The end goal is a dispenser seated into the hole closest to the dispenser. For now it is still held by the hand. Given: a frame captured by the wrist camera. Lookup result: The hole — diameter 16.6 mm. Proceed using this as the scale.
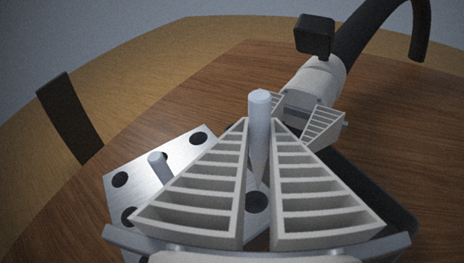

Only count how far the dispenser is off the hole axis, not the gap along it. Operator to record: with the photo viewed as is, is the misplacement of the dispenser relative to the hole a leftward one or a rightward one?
Rightward
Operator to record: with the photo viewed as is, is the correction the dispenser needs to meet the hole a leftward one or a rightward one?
Leftward
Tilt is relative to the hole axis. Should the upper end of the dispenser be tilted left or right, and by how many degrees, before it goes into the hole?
Left, 4.0 degrees
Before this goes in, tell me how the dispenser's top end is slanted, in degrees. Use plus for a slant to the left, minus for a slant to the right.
-4.0°
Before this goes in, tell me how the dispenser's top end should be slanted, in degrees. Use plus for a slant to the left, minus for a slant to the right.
+4.0°
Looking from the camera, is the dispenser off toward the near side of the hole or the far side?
Far side
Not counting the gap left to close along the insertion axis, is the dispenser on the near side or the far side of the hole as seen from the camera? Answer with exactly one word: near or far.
far
